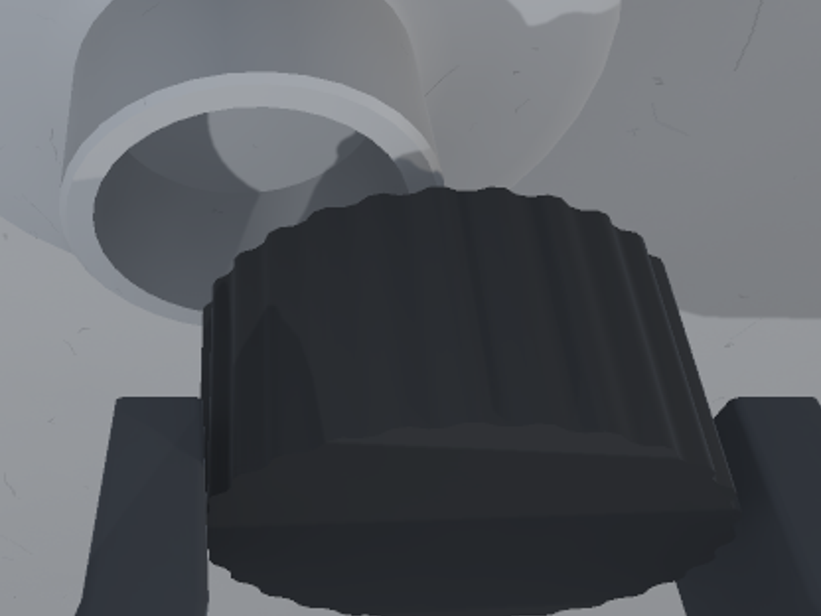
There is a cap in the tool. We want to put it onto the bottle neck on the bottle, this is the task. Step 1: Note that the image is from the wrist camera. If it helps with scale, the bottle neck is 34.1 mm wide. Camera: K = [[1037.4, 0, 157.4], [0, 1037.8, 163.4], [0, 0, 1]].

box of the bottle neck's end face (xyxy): [66, 85, 437, 329]
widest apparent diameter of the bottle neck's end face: 372 px
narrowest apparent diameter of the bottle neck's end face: 243 px
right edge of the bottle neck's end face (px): (437, 200)

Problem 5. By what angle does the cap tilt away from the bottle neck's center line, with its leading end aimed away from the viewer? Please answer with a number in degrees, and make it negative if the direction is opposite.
-3

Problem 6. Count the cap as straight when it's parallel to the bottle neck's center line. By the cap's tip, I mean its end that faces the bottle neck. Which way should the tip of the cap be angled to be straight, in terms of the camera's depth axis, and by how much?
Away from the camera, 3°
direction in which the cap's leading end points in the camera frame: [0.05, -0.76, 0.64]
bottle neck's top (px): (250, 222)
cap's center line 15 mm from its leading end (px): (448, 483)

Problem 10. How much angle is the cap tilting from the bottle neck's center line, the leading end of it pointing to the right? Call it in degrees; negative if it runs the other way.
+3

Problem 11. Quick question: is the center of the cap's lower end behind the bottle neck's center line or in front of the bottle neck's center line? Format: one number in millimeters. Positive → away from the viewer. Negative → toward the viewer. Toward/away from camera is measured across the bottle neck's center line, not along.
+13

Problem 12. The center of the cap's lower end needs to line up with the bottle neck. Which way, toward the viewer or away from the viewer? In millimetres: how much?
toward, 13 mm
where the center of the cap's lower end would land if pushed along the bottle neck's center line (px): (420, 291)
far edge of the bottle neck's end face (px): (272, 327)
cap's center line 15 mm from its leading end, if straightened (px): (456, 478)
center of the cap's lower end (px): (427, 327)
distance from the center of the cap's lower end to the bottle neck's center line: 19 mm
